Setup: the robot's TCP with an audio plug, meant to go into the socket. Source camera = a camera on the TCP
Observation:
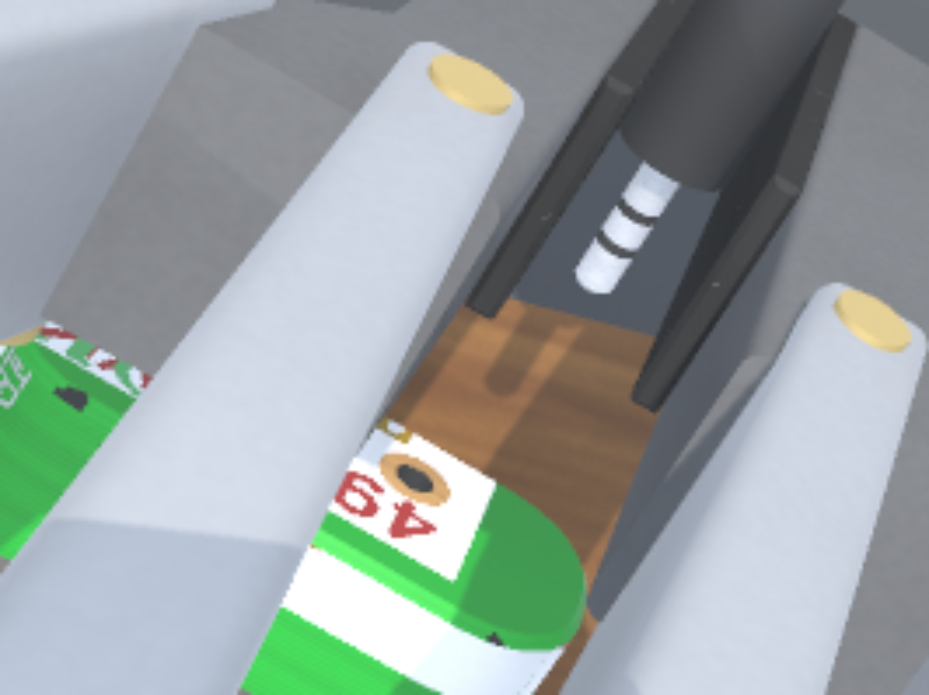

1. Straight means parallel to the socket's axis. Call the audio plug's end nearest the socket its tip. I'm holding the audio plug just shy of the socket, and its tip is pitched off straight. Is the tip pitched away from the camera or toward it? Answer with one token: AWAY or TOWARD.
AWAY

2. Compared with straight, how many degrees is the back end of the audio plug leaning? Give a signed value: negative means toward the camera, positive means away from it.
-6°

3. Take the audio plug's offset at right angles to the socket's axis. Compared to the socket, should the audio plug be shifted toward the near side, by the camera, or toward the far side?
Toward the far side, 7 mm.

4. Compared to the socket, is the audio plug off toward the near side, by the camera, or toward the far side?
Toward the near side, 7 mm.

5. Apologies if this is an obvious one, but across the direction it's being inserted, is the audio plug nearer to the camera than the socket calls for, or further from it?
nearer

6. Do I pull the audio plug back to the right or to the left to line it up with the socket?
left

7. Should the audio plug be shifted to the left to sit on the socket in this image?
Yes

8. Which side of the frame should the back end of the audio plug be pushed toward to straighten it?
Right

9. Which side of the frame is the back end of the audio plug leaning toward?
Left
